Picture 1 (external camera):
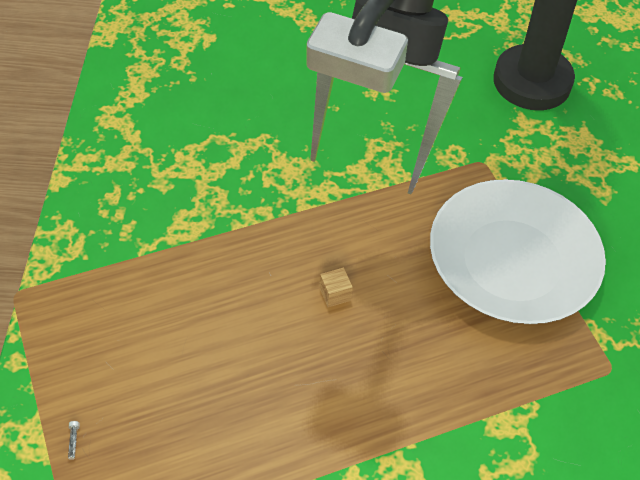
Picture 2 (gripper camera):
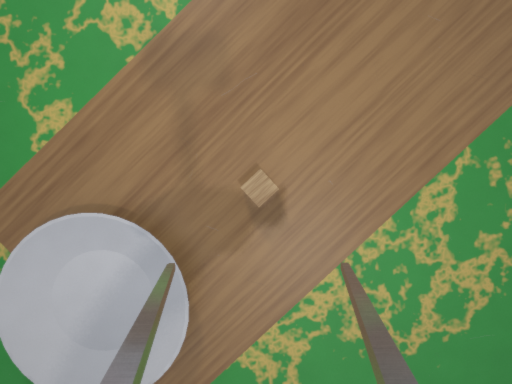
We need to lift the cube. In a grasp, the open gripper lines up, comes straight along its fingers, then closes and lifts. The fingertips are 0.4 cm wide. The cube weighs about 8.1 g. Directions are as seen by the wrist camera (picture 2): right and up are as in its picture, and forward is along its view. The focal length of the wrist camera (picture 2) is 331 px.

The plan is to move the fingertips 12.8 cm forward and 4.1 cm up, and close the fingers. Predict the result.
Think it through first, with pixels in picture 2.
Open fingertips: [209, 188] and [304, 188]
Their height above the table: 0.9 cm
Way in: clear.
The fingers overlap it by 1.7 cm from their tips.
Width at the pads: 3.2 cm
Once gripped, the pads press on it about 15° from head-on.
Weight: about 8.1 g
Center of mass: [259, 187]
The pads can hold that.
Answer: It's held firmly, and lifts cleanly.

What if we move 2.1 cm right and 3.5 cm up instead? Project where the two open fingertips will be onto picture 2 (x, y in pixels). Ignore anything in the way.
[215, 197] and [380, 196]

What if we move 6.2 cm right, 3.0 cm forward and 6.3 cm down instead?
[289, 357] and [430, 357]

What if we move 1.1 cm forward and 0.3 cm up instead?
[180, 256] and [335, 255]
